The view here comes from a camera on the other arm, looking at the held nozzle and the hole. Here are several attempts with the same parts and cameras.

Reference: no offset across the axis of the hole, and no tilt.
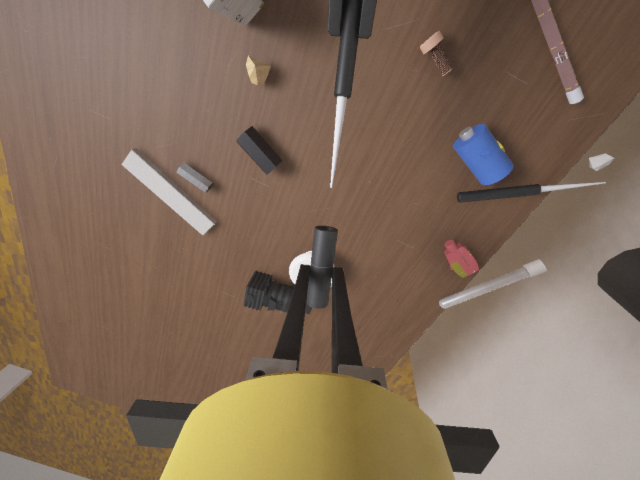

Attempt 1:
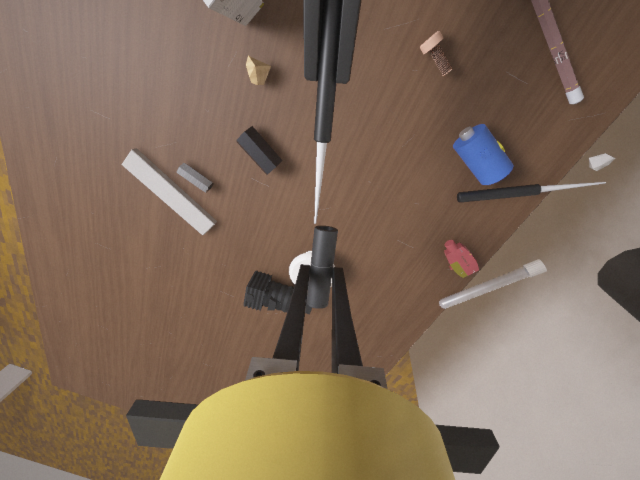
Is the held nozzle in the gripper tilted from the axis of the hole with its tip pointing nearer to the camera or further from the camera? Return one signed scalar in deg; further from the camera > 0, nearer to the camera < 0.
+12
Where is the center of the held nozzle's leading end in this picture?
x=315, y=223
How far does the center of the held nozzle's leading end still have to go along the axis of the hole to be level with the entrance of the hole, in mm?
1.8 mm

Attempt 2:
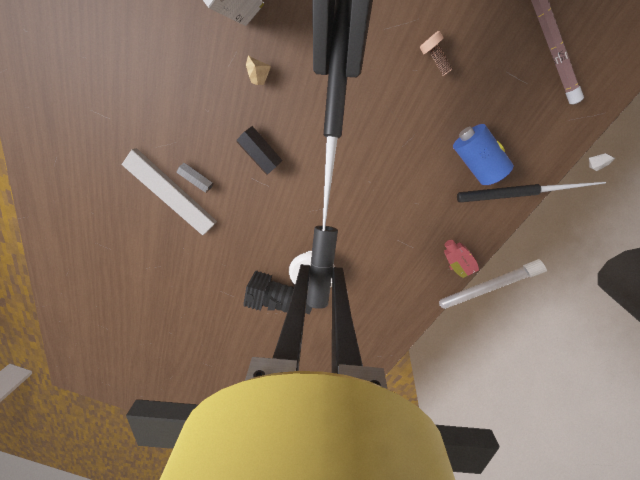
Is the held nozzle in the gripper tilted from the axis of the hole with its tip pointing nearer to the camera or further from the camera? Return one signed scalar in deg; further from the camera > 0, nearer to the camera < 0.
-3
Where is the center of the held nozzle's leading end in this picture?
x=323, y=230
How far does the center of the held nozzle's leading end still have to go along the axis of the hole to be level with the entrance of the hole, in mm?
3.0 mm

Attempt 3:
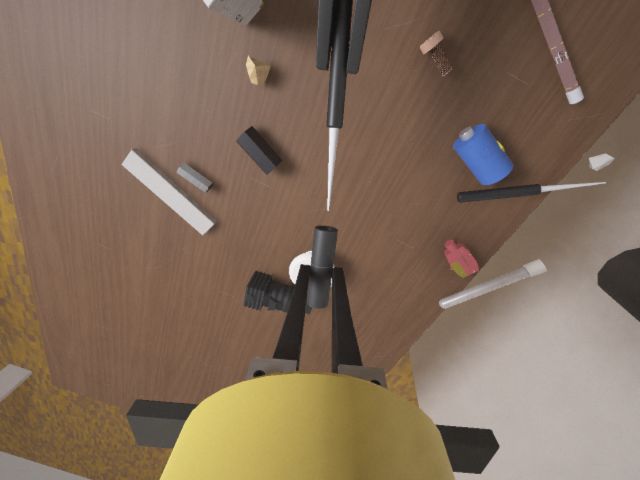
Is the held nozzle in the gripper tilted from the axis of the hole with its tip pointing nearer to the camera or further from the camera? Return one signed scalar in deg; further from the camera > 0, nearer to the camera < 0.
+3
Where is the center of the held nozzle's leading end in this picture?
x=328, y=210
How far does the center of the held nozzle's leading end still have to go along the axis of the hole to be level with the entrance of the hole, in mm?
10.0 mm

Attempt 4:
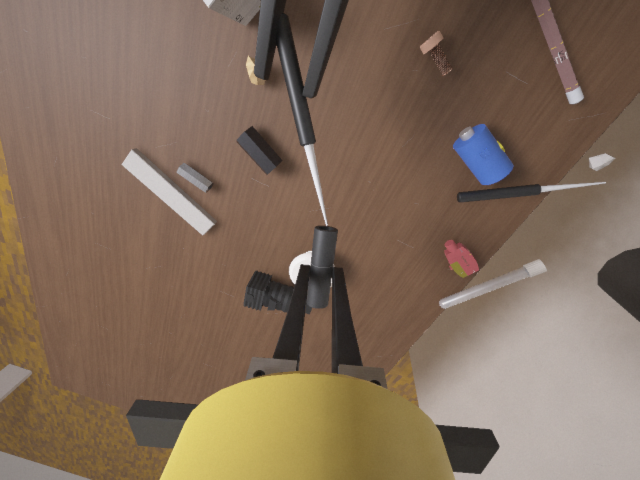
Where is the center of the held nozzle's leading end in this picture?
x=327, y=225
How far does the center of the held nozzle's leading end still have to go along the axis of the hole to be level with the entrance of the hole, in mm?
1.5 mm

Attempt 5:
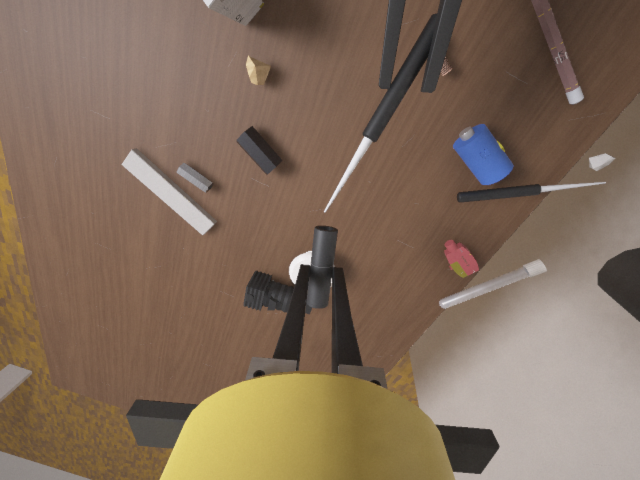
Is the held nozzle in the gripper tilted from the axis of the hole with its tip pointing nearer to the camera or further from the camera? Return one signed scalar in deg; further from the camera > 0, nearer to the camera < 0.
+2
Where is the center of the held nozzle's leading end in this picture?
x=324, y=212
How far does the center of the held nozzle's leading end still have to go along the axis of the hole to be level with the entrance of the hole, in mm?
9.9 mm

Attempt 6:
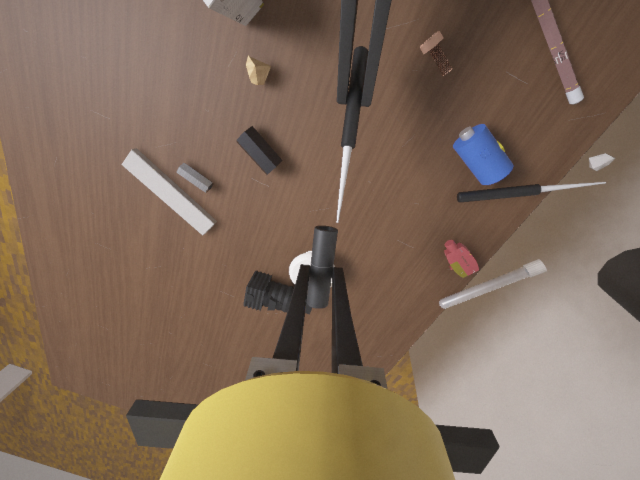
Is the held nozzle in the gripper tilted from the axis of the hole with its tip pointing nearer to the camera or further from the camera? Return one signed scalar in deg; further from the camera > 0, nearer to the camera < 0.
-18
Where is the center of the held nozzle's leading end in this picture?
x=337, y=222
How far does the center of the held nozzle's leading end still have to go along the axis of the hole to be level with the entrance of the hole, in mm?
3.1 mm

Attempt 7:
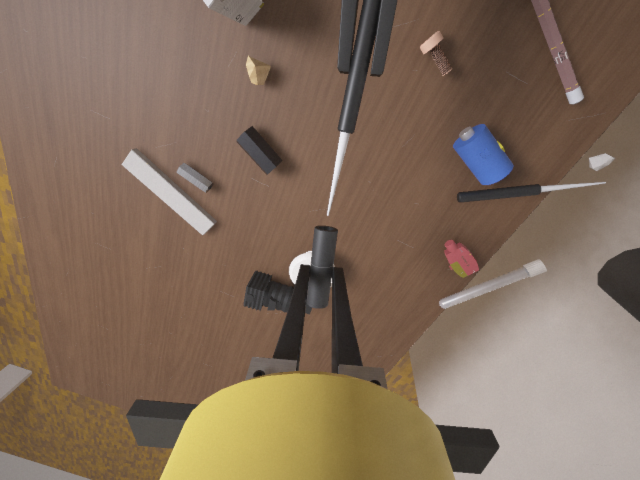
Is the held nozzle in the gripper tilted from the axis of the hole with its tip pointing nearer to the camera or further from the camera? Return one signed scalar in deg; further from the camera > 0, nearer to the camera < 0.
+7
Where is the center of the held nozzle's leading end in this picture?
x=327, y=215
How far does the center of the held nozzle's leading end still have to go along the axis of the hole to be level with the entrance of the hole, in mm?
7.9 mm
